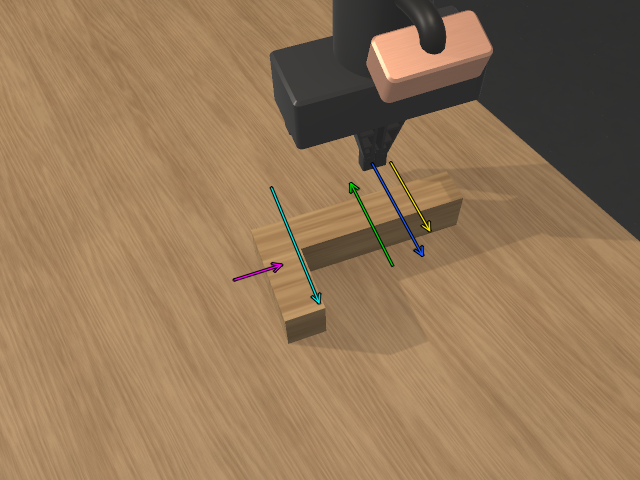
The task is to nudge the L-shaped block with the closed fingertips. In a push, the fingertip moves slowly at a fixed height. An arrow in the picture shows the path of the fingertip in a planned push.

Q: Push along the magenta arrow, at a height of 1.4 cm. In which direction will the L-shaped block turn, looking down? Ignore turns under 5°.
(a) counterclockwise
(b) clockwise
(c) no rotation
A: c
